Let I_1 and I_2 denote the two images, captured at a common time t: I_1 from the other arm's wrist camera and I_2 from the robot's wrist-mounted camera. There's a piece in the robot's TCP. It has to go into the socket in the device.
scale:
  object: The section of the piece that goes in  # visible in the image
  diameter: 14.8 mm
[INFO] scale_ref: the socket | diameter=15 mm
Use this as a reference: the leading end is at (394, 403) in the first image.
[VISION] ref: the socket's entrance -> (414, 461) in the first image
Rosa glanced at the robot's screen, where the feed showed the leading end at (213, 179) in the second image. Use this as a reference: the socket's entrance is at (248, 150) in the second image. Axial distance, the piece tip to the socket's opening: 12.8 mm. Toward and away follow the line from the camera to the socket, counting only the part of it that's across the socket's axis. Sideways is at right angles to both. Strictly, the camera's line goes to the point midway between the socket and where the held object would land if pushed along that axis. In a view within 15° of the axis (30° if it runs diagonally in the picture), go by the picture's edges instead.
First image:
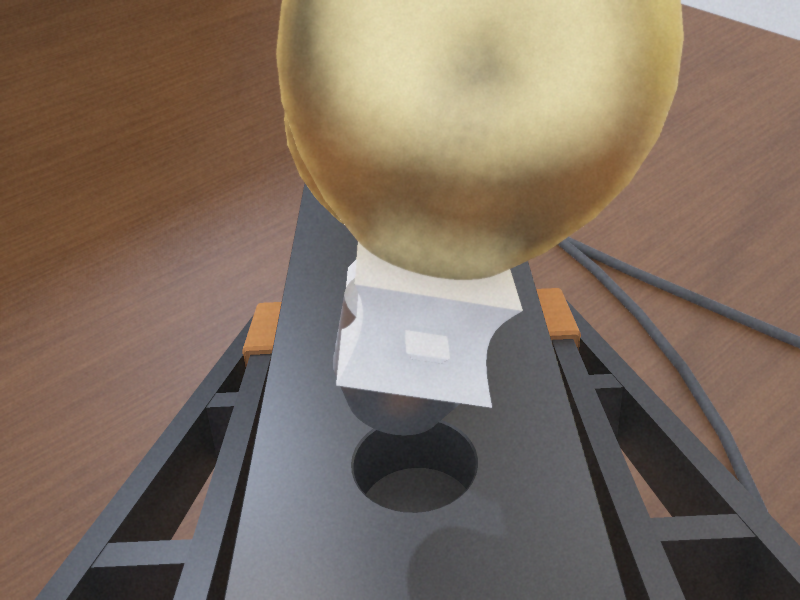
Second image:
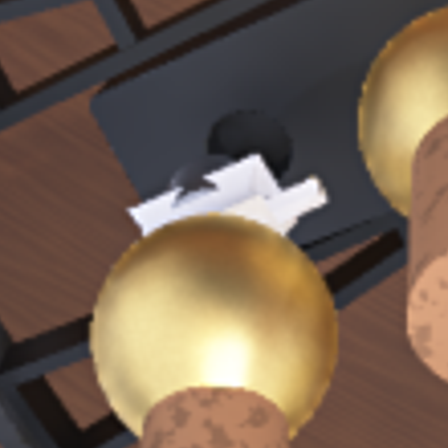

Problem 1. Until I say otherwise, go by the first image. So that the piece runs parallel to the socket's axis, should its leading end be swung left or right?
Right
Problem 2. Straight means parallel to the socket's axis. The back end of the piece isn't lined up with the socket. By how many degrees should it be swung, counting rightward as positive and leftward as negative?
-14°
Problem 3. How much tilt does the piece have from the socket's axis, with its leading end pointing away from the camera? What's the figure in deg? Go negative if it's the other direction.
-5
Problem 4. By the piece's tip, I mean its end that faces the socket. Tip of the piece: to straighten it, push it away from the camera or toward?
Away
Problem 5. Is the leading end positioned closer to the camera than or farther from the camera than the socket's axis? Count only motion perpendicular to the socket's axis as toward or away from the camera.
Closer
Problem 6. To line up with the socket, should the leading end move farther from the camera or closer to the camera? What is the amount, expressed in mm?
3 mm farther
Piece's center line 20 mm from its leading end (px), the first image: (432, 239)
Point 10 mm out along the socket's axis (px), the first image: (411, 401)
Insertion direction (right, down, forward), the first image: [0.05, 0.81, 0.58]
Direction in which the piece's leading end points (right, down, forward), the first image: [-0.19, 0.85, 0.49]
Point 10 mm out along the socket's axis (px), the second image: (239, 175)
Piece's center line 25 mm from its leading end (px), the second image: (214, 279)
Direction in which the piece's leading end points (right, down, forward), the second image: [-0.02, -0.43, 0.90]
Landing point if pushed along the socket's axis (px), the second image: (228, 148)
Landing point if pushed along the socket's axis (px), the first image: (399, 482)
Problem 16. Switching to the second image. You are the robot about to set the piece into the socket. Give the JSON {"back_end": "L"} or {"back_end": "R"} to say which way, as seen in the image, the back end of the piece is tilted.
{"back_end": "R"}
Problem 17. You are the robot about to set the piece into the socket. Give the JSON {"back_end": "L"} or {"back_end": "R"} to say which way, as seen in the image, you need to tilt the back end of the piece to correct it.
{"back_end": "L"}
